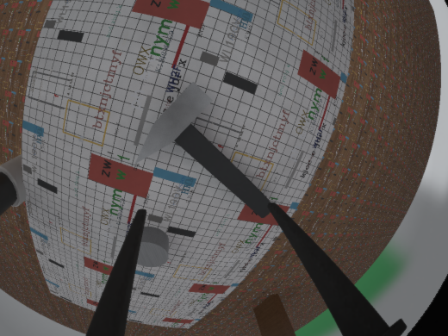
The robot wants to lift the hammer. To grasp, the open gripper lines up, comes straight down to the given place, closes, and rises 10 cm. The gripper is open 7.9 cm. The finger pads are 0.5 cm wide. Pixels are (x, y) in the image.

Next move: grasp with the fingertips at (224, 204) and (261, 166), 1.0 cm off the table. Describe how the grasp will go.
It swings in the fingers, since they grip too far from its center of mass.
